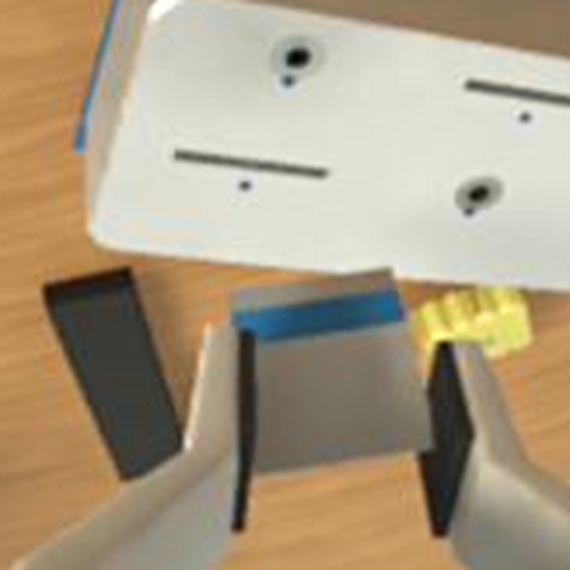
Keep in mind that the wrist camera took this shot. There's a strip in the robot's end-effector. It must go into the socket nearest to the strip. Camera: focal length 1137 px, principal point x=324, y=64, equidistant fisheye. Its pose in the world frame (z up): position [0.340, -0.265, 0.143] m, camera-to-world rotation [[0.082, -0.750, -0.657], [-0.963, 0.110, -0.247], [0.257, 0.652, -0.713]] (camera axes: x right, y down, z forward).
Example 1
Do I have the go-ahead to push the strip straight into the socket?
No. Roll the strip 21° clockwise, as seen from its tail end. Move the strip 0.005 m left and 0.002 m to the near side. Then push it straight in.
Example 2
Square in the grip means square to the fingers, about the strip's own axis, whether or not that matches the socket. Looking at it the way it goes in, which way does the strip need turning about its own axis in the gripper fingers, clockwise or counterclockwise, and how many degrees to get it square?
9° clockwise
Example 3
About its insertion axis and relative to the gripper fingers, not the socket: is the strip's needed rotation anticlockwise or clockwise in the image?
clockwise
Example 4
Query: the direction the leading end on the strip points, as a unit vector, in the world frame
[-0.03, -0.09, -1.00]
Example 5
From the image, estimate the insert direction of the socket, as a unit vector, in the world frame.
[-0.03, -0.09, -1.00]
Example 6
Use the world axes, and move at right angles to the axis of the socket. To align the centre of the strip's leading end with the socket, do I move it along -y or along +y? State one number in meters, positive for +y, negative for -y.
0.005
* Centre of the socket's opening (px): x=252, y=165
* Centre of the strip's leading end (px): x=309, y=280
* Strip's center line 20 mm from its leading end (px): x=334, y=397
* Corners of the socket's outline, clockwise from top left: x=176, y=150, x=330, y=170, x=325, y=180, x=172, y=160
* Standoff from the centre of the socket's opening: 0.022 m
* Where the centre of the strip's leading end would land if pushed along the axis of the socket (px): x=286, y=170
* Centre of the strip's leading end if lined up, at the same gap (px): x=272, y=277
